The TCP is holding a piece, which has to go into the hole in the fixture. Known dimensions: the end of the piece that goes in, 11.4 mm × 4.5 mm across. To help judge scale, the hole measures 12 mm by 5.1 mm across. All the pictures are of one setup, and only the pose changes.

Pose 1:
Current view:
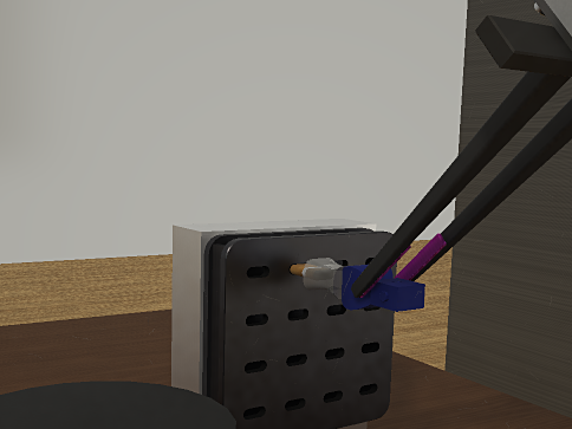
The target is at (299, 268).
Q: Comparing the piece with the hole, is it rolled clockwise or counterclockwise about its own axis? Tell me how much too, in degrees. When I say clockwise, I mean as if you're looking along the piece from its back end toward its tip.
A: 0°
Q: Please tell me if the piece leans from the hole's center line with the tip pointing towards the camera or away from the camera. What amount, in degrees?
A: 0°
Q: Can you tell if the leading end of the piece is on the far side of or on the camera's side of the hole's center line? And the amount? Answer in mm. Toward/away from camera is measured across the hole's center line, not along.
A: 0 mm
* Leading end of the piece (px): (299, 268)
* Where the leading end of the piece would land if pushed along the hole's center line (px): (299, 268)

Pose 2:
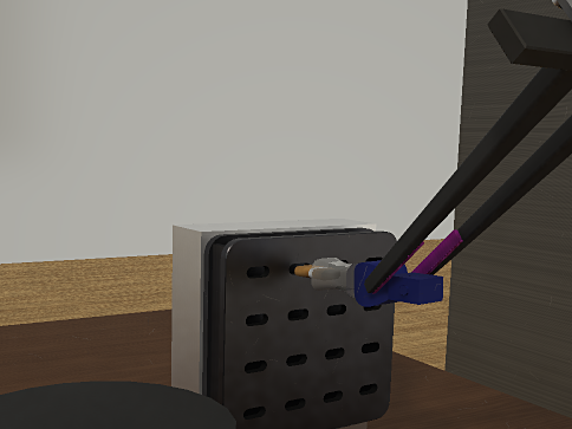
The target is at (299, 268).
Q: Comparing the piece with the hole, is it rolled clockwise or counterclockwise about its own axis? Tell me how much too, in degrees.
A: 0°
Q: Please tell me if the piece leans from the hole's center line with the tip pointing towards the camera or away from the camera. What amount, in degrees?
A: 5° towards
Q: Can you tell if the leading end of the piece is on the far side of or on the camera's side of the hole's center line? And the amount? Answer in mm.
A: 2 mm to the camera's side
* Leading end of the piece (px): (303, 270)
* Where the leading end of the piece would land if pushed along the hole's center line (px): (295, 268)

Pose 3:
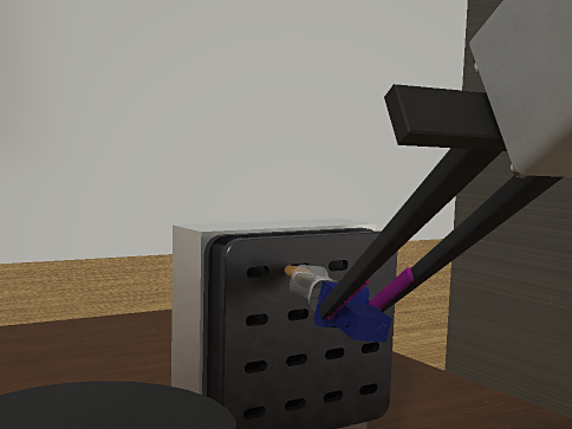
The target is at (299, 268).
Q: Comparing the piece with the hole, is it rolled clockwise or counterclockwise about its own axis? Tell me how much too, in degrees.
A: 7° clockwise
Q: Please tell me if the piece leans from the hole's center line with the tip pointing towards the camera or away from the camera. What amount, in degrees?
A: 9° away
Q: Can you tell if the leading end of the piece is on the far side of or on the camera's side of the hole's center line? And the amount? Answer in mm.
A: 4 mm to the camera's side
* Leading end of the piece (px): (295, 270)
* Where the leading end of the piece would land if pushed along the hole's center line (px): (292, 269)

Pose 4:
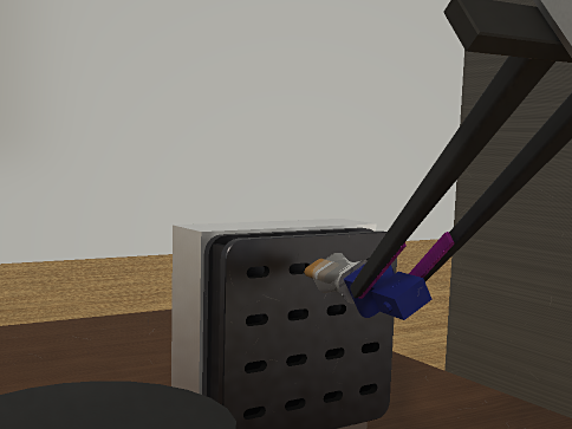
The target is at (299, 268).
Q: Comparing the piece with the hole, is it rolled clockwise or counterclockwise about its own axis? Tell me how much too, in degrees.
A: 30° counterclockwise
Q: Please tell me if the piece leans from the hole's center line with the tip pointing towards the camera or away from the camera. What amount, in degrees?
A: 7° away
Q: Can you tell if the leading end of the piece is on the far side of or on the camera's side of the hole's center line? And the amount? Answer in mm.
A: 1 mm to the camera's side
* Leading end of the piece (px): (314, 267)
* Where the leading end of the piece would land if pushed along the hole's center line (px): (299, 263)

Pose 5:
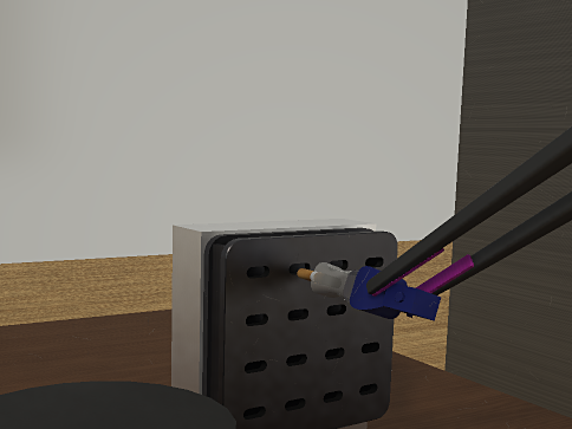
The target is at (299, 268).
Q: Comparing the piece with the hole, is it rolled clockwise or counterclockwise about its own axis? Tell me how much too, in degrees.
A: 19° clockwise
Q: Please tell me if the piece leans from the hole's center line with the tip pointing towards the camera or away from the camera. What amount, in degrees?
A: 2° towards
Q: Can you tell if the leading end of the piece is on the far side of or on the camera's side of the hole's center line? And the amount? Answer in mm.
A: 0 mm
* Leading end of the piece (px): (306, 274)
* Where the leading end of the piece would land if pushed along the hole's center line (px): (298, 272)

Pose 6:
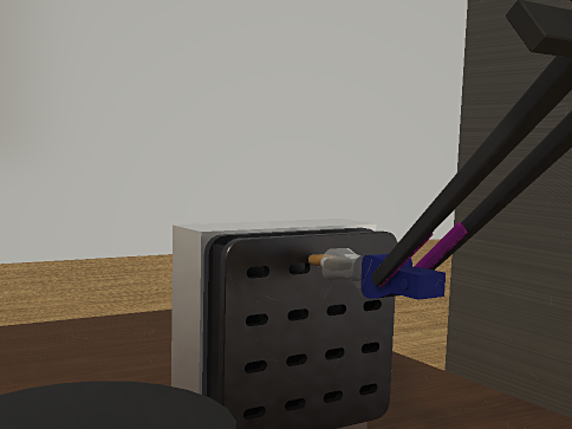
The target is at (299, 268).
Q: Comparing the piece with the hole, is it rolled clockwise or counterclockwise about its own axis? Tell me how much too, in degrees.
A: 0°
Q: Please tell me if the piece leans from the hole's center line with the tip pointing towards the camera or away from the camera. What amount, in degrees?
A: 0°
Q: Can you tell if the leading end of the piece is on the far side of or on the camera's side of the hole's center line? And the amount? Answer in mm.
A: 6 mm to the far side
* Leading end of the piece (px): (317, 259)
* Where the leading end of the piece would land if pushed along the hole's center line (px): (313, 258)

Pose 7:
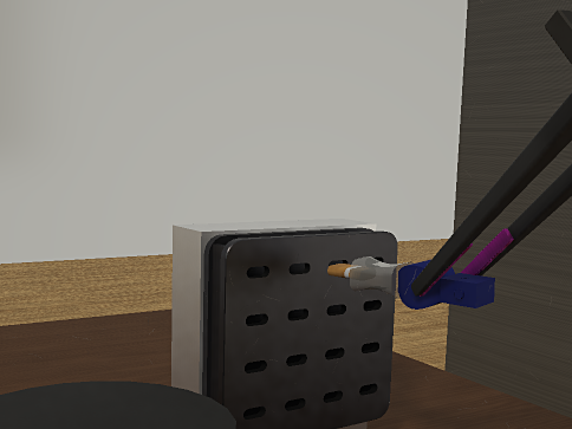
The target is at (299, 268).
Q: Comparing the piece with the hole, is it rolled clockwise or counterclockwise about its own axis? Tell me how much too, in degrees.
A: 3° counterclockwise
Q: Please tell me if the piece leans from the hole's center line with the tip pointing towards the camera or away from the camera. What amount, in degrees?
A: 12° towards
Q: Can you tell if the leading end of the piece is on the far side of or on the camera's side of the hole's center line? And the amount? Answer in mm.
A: 5 mm to the far side
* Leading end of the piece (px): (335, 269)
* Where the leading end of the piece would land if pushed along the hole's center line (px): (309, 262)

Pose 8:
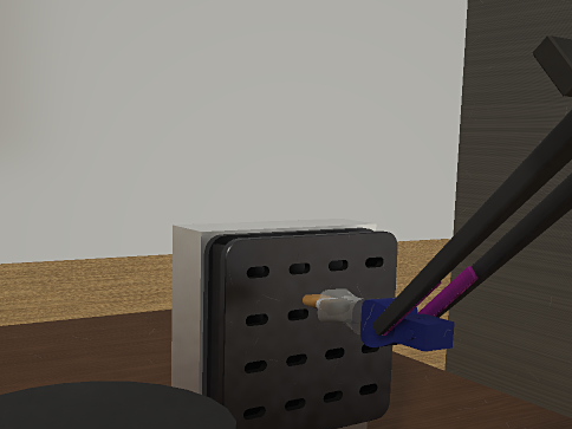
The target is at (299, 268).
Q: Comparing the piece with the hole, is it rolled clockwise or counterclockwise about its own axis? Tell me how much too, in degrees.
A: 2° clockwise
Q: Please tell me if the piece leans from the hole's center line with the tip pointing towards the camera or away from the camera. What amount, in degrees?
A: 1° towards
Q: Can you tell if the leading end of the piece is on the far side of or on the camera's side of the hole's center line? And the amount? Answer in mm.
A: 7 mm to the camera's side
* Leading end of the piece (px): (312, 299)
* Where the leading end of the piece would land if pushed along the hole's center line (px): (280, 289)
